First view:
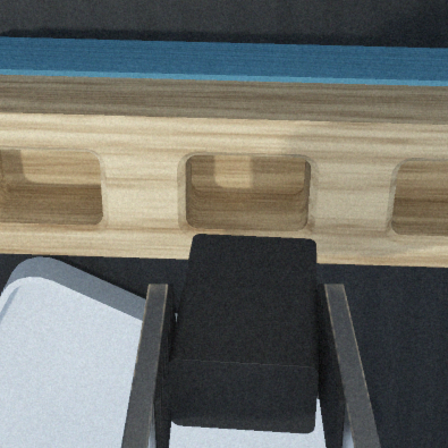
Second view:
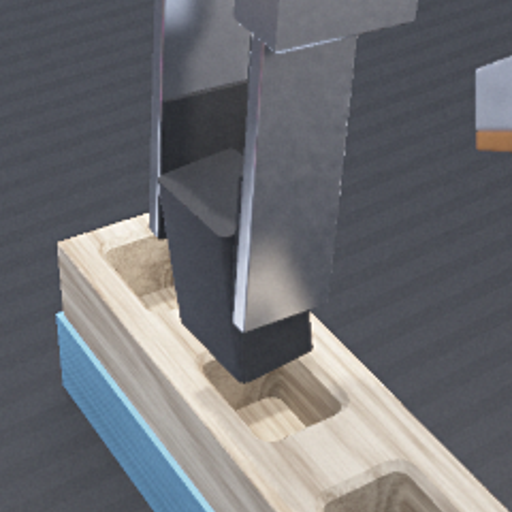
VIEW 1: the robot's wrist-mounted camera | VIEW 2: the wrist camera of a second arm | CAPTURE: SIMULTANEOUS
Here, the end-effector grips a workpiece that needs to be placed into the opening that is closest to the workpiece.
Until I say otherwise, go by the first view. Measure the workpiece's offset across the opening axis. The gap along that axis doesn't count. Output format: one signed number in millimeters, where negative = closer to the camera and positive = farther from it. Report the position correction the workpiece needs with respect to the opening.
-8.1

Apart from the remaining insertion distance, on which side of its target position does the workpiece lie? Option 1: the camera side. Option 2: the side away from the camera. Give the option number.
2

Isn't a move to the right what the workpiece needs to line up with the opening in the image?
No

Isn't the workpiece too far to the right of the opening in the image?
Yes

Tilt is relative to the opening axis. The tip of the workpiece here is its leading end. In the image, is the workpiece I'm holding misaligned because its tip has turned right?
Yes

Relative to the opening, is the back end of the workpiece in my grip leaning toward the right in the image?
No

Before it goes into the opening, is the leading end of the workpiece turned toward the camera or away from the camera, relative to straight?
toward
